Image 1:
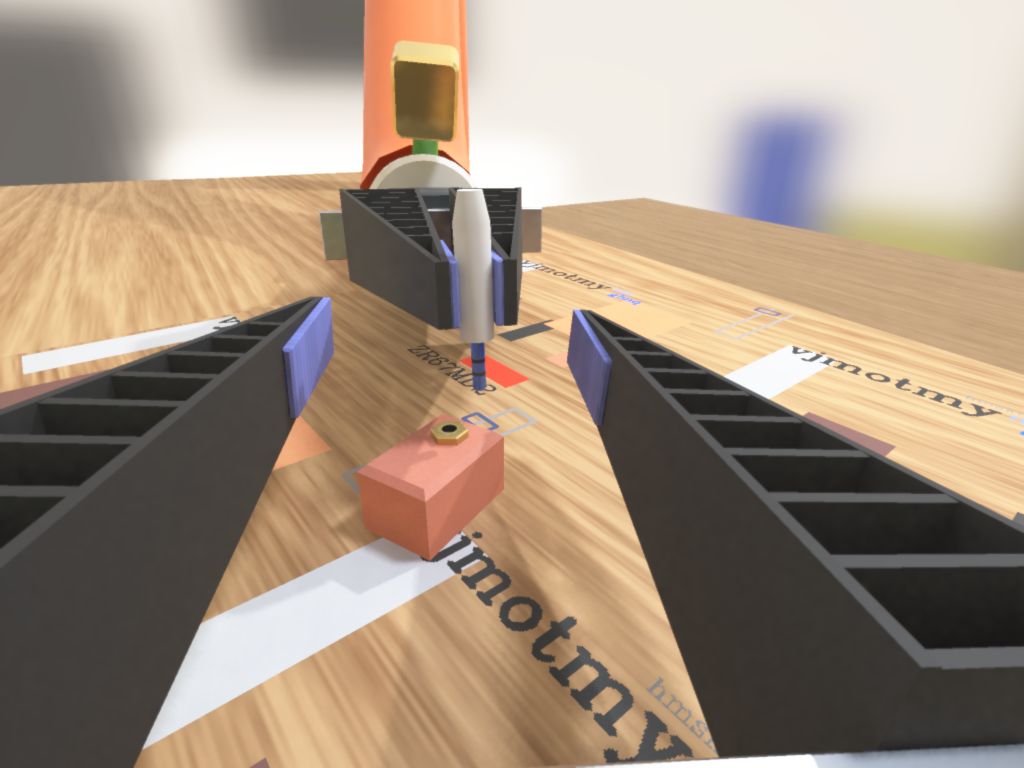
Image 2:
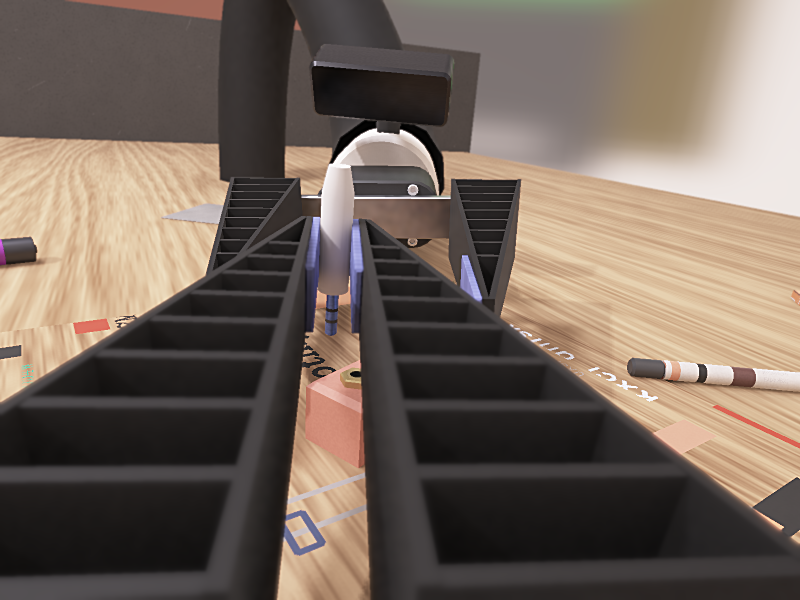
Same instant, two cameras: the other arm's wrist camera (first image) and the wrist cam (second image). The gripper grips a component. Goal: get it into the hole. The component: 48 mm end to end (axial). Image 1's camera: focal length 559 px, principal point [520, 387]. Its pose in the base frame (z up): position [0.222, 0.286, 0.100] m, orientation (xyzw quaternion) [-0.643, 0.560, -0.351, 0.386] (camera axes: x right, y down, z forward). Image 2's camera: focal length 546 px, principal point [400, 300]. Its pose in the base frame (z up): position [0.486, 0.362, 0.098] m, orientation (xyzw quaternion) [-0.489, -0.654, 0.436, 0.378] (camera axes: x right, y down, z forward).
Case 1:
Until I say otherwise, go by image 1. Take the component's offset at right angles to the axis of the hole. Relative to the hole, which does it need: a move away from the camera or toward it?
away
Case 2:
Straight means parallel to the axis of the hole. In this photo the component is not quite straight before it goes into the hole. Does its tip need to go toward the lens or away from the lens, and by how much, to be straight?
Away from the lens, 3.4°
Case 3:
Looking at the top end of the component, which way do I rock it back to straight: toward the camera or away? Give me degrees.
Toward the camera, 3.4°
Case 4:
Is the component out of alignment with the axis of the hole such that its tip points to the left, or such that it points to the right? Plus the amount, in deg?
Right, 1.8°
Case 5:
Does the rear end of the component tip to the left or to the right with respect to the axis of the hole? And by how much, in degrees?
Left, 1.8°
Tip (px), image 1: [479, 389]
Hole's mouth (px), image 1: [449, 428]
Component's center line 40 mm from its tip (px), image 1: [471, 229]
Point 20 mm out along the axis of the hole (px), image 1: [446, 360]
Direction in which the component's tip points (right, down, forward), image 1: [0.02, 0.91, 0.41]
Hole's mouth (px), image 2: [357, 374]
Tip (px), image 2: [330, 333]
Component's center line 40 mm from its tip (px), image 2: [338, 198]
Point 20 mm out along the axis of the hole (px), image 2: [359, 311]
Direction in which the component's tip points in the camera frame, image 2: [-0.10, 0.92, 0.39]
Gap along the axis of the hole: 0.0121 m
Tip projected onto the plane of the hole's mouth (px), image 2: [329, 371]
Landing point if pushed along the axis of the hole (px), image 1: [480, 429]
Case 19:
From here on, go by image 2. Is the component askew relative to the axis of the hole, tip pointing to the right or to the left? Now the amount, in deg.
Left, 1.4°
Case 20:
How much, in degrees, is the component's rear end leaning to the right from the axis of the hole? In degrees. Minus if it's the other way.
1.4
